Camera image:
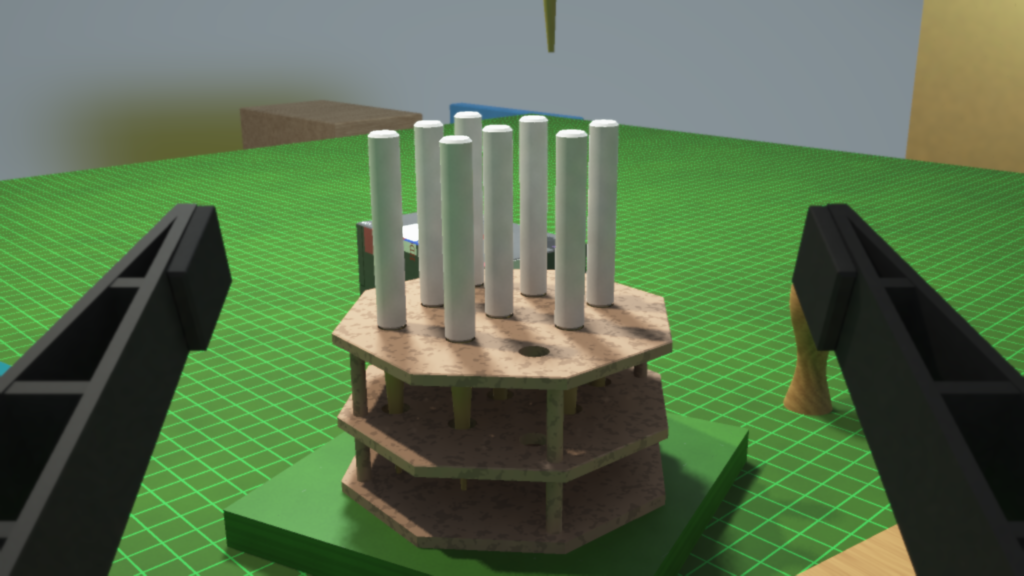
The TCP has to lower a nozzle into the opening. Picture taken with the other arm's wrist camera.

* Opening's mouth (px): (534, 351)
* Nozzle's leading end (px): (551, 52)
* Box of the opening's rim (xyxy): [518, 345, 549, 357]
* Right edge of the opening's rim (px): (549, 351)
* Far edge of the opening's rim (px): (534, 345)
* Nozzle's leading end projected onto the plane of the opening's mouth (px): (549, 356)

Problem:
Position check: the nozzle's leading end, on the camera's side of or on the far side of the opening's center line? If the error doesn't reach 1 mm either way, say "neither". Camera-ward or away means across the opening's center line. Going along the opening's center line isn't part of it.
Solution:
Camera's side

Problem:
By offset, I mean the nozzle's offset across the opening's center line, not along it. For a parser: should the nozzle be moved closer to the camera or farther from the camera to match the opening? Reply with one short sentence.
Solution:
It should be moved farther from the camera.

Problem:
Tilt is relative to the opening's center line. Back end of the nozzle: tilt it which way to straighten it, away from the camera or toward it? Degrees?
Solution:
Toward the camera, 4°

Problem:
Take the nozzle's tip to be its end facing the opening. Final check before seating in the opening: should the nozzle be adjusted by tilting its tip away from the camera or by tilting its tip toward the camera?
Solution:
It should be adjusted by tilting its tip 4° away from the camera.
